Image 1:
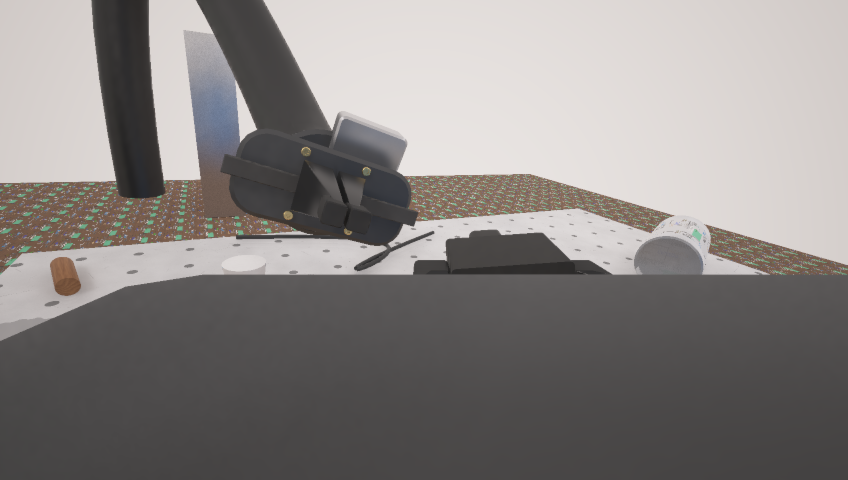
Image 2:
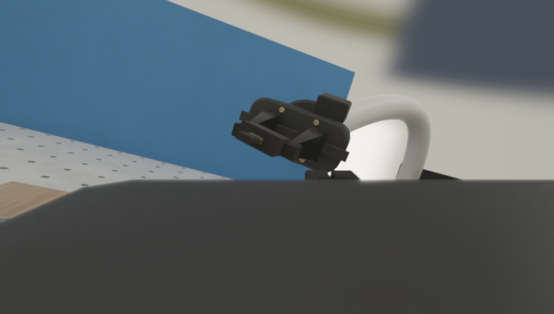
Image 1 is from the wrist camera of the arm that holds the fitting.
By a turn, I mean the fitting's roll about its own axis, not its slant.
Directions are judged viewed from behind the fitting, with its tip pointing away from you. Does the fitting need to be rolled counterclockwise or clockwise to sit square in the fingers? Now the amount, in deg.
4° clockwise
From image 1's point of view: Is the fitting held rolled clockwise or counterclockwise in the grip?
counterclockwise
